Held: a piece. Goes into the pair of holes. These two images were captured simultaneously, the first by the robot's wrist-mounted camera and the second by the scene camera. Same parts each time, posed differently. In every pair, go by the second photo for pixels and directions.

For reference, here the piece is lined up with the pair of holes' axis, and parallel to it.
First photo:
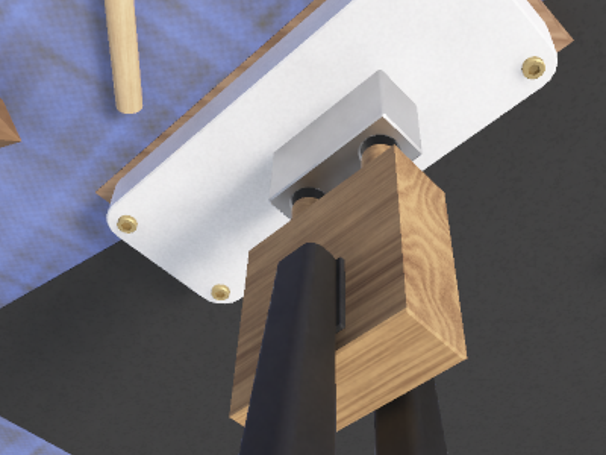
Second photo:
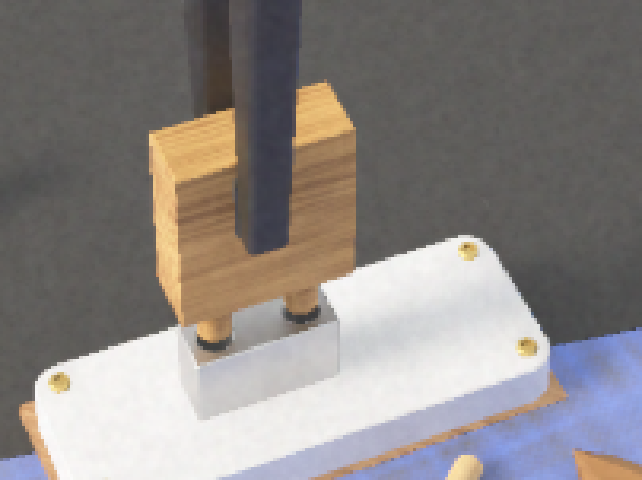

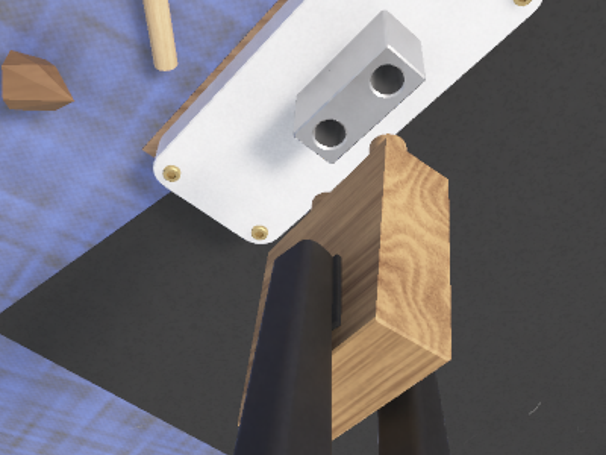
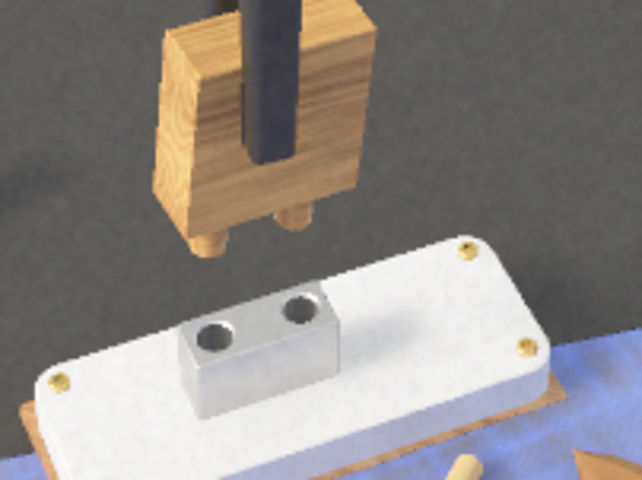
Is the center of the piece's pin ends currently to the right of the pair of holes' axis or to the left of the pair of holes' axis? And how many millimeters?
1.0 mm left

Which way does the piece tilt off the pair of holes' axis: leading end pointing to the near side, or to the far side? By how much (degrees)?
2° to the near side

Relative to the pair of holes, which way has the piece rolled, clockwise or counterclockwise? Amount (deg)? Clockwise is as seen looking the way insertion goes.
5° counterclockwise

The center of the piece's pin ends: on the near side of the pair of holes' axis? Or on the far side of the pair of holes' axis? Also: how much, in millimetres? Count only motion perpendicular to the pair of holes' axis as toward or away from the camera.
2.9 mm to the near side

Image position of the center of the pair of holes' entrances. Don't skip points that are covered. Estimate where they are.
(258,322)

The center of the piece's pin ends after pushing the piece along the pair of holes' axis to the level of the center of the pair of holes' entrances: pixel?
(253,333)

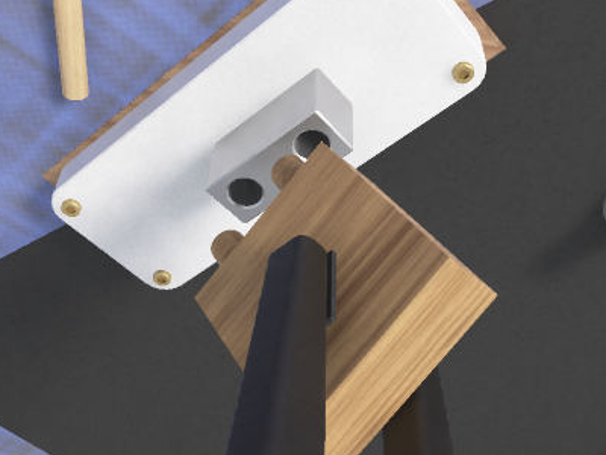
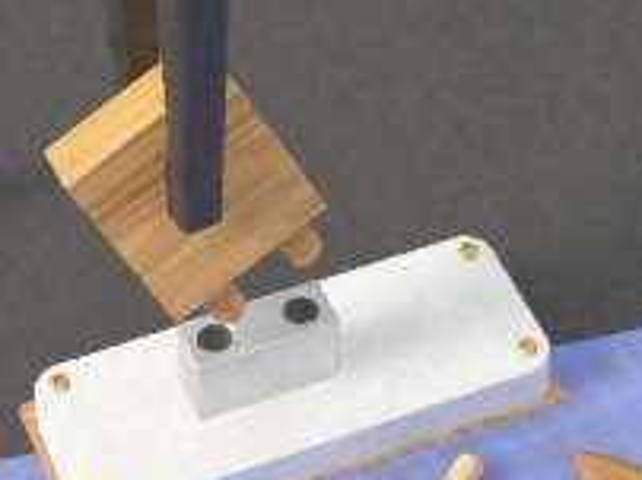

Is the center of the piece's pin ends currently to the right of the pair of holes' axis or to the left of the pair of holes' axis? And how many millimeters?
2.8 mm right

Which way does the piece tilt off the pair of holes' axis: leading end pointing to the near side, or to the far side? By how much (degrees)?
4° to the near side

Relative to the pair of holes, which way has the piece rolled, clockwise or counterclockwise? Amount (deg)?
3° counterclockwise

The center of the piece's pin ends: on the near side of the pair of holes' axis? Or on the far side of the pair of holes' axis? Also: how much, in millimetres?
2.6 mm to the near side

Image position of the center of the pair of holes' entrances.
(258,322)

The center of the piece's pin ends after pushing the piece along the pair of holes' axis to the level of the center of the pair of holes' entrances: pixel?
(271,331)

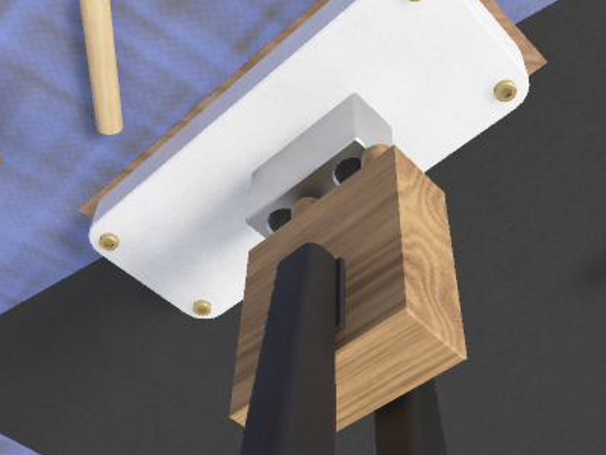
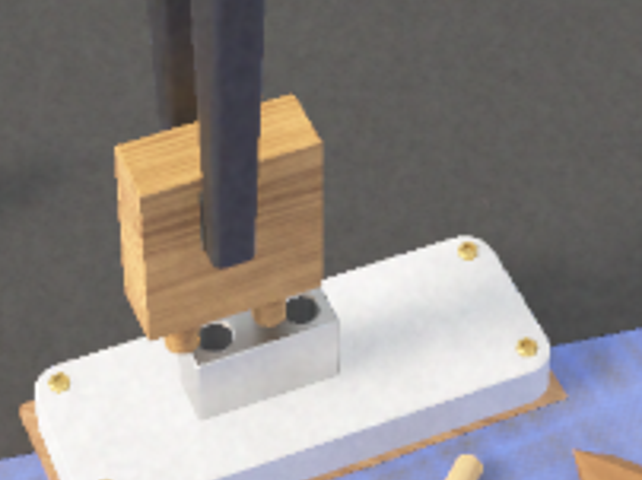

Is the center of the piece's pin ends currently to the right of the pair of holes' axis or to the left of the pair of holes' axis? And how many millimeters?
6.7 mm left

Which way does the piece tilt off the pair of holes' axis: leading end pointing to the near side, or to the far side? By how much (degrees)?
0°

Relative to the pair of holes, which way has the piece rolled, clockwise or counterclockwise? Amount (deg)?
0°

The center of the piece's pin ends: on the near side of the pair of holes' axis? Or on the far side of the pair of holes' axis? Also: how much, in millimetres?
2.7 mm to the near side

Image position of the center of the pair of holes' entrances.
(258,322)

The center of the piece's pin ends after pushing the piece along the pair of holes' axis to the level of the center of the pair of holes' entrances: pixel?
(225,333)

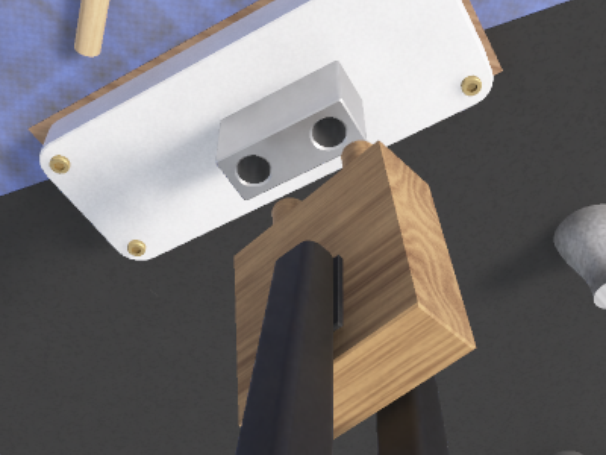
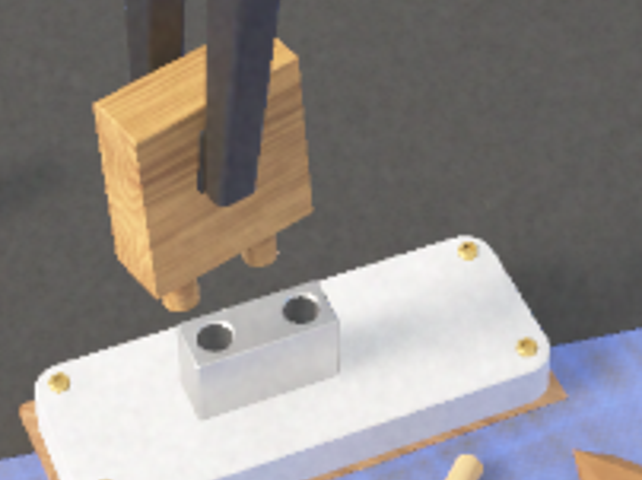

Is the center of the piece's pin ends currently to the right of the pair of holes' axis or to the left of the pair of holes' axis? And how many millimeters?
7.2 mm left

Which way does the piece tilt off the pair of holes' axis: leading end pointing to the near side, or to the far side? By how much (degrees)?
2° to the near side

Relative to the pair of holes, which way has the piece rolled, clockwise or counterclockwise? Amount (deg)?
14° counterclockwise

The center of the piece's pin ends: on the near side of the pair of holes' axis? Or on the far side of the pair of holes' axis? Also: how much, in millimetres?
2.7 mm to the near side

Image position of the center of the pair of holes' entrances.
(258,322)

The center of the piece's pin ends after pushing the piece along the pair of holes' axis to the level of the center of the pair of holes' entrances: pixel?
(223,334)

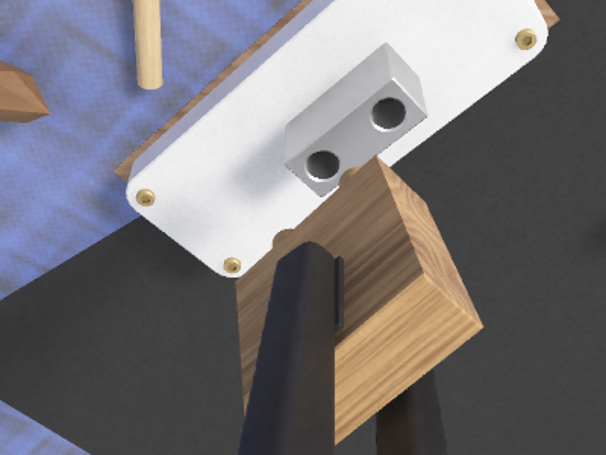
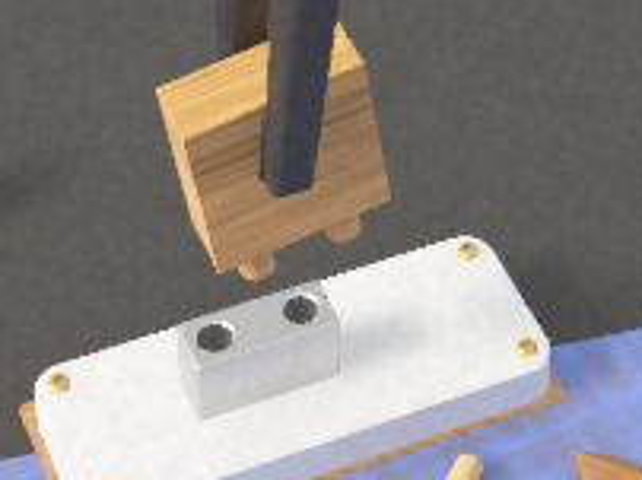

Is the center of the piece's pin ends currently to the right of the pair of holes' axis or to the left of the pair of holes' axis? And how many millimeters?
9.0 mm right

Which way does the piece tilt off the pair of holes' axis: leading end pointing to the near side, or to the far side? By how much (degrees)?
5° to the far side

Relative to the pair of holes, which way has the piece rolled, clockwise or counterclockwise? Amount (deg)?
1° counterclockwise

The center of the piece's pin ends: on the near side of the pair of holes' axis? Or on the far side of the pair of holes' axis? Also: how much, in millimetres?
1.6 mm to the far side

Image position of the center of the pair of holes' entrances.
(258,322)

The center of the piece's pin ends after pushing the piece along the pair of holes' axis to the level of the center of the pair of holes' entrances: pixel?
(301,314)
